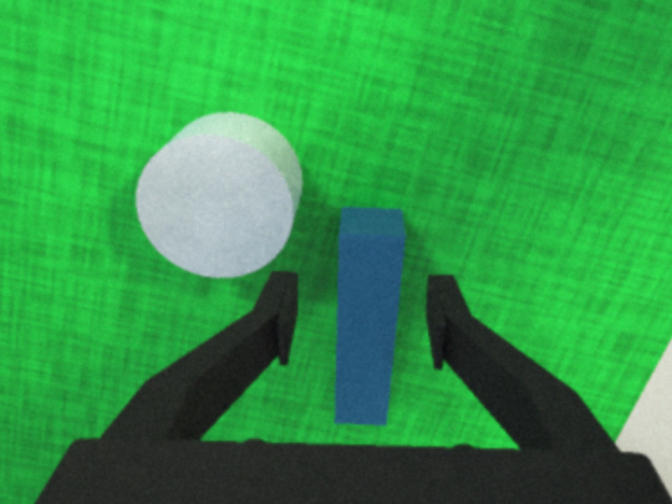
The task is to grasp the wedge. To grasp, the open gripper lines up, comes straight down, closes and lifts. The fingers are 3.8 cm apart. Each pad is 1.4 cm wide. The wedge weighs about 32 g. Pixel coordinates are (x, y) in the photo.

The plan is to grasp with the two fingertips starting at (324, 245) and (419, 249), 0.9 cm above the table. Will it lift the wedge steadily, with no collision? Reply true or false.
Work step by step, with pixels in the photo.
Way in: clear.
The fingers overlap it by 1.4 cm from their tips.
Width at the pads: 2.3 cm
Once gripped, the pads press on it head-on.
Weight: about 32 g
Center of mass: (367, 304), 2.7 cm horizontally from the middle of where it's gripped
The pads can hold that.
Answer: true
